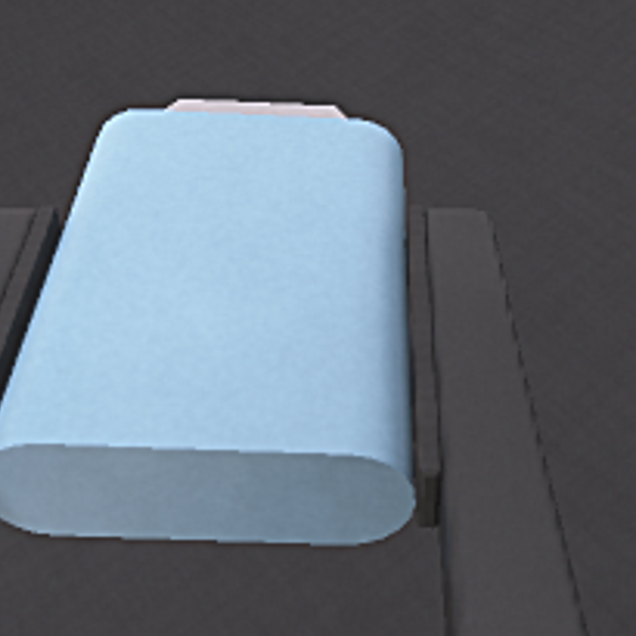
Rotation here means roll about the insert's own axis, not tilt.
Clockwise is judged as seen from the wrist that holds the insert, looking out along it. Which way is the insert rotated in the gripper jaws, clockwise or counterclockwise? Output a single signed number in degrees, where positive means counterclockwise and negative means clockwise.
-3
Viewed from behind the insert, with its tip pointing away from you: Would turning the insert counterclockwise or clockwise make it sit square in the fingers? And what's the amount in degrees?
counterclockwise, 3°
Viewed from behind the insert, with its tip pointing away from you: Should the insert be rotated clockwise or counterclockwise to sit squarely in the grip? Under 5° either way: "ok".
ok
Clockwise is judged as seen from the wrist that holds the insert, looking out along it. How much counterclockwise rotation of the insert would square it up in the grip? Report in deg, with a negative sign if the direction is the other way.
3
